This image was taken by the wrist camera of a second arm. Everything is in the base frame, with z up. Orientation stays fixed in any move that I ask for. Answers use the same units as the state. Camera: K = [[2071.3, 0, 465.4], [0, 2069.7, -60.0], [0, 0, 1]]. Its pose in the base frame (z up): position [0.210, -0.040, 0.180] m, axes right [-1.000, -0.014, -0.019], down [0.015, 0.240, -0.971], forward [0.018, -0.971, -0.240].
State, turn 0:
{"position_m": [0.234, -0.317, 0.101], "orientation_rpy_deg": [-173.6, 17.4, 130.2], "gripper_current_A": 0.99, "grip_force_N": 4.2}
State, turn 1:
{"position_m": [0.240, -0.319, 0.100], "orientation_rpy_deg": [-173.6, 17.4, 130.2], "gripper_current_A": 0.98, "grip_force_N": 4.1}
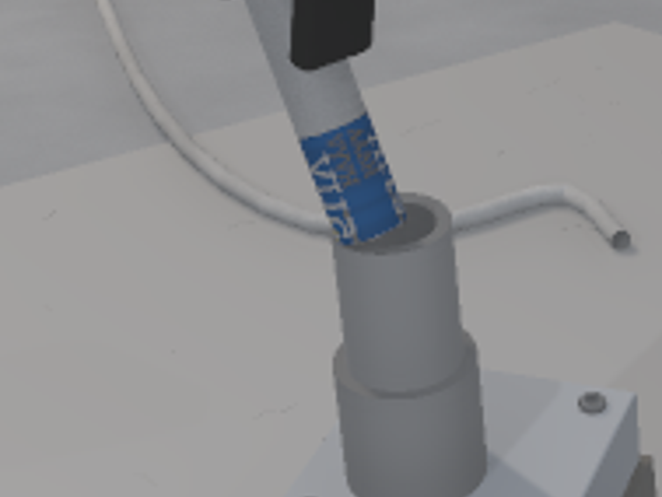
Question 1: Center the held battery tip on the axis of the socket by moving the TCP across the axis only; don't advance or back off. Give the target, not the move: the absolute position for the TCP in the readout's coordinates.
[0.238, -0.324, 0.101]
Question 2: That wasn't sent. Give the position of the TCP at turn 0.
[0.234, -0.317, 0.101]
